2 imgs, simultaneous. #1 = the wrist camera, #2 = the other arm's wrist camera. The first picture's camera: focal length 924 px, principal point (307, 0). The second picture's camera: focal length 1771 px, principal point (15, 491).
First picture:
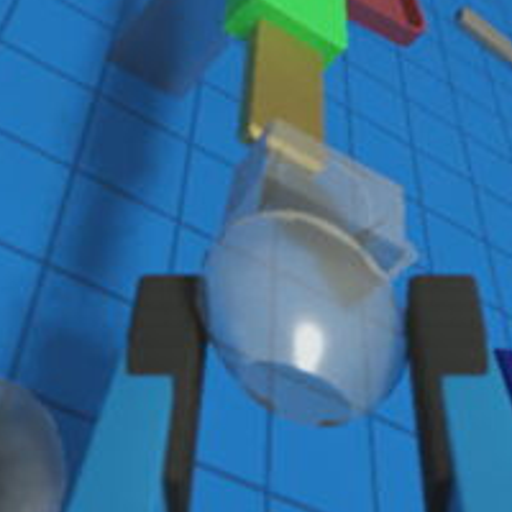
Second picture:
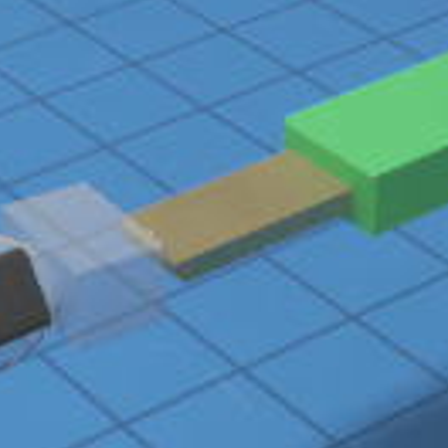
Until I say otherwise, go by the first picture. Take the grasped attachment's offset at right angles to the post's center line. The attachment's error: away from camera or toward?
Toward the camera.
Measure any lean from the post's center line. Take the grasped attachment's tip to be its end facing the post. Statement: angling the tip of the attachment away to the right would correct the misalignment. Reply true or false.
false
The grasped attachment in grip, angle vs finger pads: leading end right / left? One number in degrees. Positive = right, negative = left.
+4
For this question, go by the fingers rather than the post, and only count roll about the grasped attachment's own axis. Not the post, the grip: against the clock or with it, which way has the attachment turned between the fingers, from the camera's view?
with
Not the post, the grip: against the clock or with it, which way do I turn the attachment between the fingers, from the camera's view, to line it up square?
against
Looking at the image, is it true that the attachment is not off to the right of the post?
No
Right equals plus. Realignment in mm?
-6 mm
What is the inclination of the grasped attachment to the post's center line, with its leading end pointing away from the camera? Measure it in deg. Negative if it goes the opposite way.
+5
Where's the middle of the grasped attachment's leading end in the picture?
(318, 179)
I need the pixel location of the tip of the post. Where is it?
(280, 157)
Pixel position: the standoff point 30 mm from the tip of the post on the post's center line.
(275, 298)
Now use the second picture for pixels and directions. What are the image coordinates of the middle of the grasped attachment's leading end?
(124, 250)
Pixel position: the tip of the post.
(148, 251)
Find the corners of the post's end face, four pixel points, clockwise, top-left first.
(123, 226), (174, 265), (174, 277), (123, 238)
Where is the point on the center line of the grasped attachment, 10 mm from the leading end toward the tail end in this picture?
(65, 269)
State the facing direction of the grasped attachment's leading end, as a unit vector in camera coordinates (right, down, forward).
[0.90, -0.31, 0.32]
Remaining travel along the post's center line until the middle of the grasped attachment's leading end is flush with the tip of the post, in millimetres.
7 mm
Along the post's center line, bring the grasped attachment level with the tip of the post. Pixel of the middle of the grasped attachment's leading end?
(164, 234)
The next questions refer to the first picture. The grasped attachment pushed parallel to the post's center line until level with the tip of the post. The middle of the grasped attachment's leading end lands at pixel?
(318, 149)
